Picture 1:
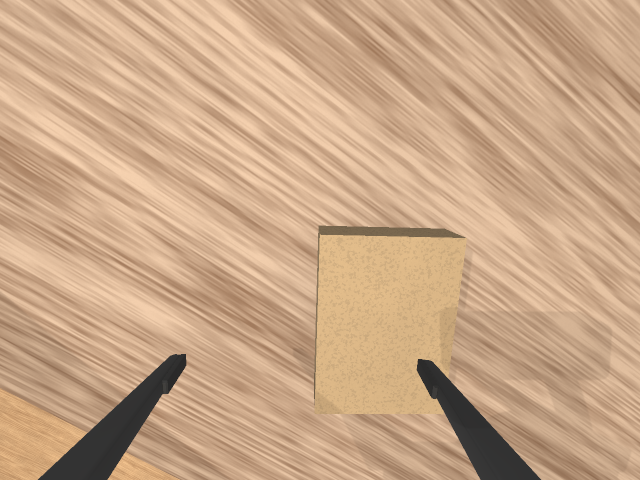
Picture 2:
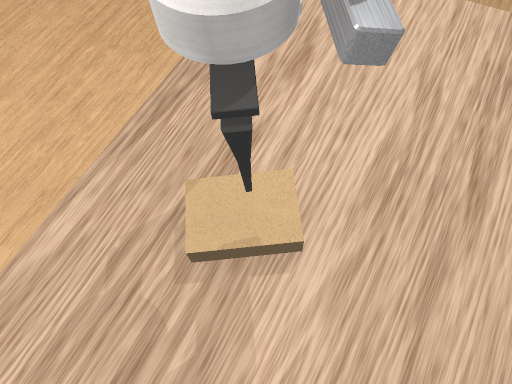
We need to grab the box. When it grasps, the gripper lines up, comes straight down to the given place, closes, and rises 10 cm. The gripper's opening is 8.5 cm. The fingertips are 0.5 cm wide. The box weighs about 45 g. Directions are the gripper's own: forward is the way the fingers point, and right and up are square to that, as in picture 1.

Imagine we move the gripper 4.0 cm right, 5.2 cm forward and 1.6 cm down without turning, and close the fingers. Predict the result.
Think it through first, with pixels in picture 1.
Open fingertips: [300, 330] and [453, 334]
Their height above the table: 1.4 cm
Way in: clear.
The fingers overlap it by 1.1 cm from their tips.
Width at the pads: 7.0 cm
Once gripped, the pads press on it head-on.
Weight: about 45 g
Center of mass: [380, 319], 0.7 cm horizontally from the middle of where it's gripped
The pads can hold that.
Answer: It's held firmly, and lifts cleanly.

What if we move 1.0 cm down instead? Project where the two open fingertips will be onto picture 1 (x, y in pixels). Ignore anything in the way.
[187, 382] and [414, 386]

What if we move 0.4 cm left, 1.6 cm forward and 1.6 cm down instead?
[194, 370] and [391, 374]

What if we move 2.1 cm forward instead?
[205, 330] and [400, 335]

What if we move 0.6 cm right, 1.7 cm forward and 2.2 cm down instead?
[218, 382] and [411, 385]

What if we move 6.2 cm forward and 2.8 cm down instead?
[230, 338] and [376, 342]

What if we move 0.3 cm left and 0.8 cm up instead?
[177, 338] and [412, 343]
